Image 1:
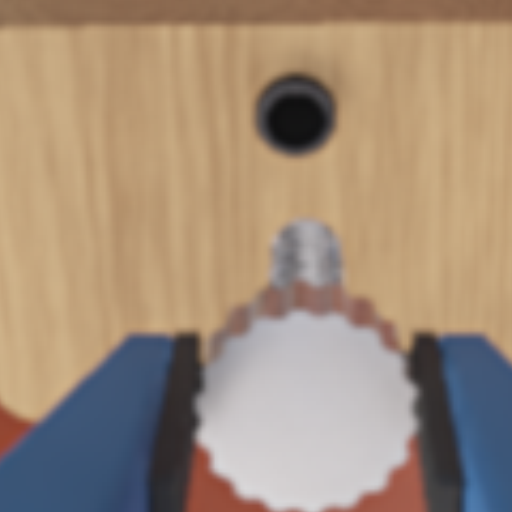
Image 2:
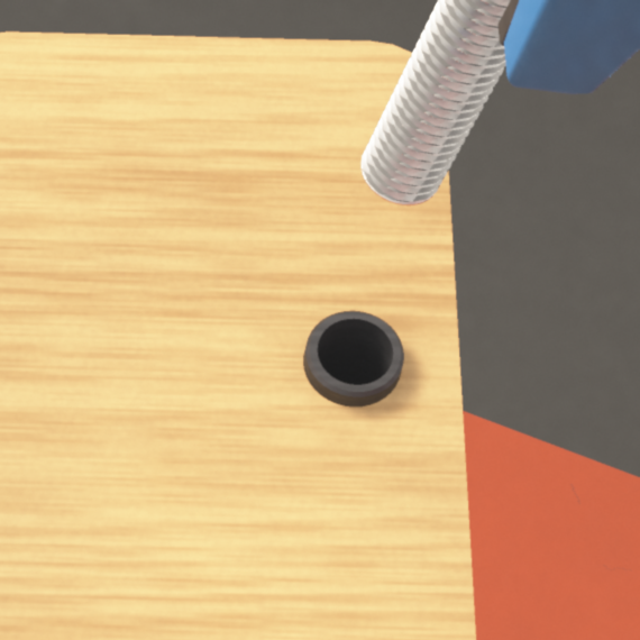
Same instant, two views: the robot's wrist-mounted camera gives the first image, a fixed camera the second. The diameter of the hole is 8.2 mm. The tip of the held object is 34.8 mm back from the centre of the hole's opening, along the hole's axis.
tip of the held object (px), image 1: (306, 250)
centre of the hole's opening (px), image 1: (296, 120)
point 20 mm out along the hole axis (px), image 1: (301, 190)
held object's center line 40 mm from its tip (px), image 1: (306, 399)
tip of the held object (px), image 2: (399, 173)
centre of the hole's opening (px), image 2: (355, 351)
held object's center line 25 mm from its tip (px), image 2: (488, 2)
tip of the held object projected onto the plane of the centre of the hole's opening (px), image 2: (355, 351)
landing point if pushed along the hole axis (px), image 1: (296, 121)
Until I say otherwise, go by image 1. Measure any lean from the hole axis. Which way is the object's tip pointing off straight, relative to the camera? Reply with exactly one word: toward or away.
away
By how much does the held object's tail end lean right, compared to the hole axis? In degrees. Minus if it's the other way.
-1
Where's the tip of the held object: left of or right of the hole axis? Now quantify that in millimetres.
0.0 mm
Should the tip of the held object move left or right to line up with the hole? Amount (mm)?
0.0 mm
